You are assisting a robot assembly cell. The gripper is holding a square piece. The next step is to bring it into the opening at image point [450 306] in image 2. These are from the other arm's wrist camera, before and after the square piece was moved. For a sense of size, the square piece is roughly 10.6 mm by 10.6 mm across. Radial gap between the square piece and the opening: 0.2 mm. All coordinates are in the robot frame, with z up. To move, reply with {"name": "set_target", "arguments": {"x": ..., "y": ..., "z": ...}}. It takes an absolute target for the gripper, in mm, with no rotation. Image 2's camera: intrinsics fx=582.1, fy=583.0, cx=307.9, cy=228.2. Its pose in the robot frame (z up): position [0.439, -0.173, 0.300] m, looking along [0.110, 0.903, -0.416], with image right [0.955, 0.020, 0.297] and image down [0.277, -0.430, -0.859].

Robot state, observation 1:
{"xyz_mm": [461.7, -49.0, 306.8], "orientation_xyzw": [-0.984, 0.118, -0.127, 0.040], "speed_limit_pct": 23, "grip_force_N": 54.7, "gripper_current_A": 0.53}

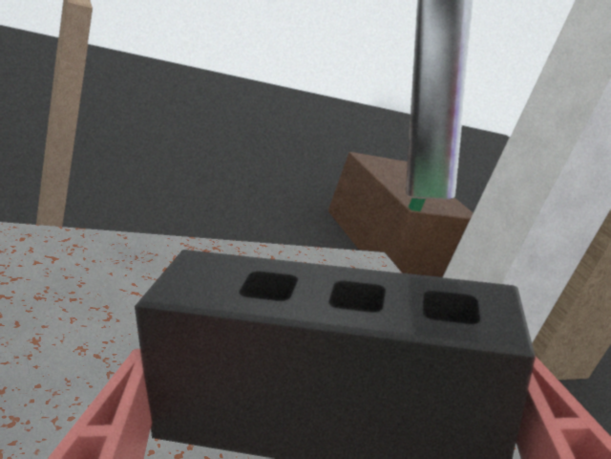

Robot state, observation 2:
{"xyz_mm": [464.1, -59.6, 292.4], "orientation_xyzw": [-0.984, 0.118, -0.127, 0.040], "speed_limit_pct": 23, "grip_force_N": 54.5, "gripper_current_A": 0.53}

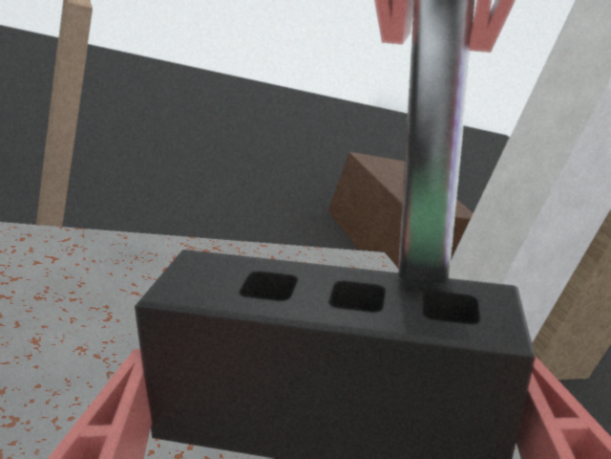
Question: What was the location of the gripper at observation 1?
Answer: [461.7, -49.0, 306.8]
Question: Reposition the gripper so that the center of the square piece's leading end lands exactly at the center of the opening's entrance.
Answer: {"name": "set_target", "arguments": {"x": 468.2, "y": -71.2, "z": 292.1}}
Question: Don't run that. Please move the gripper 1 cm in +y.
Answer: {"name": "set_target", "arguments": {"x": 464.1, "y": -49.6, "z": 292.4}}
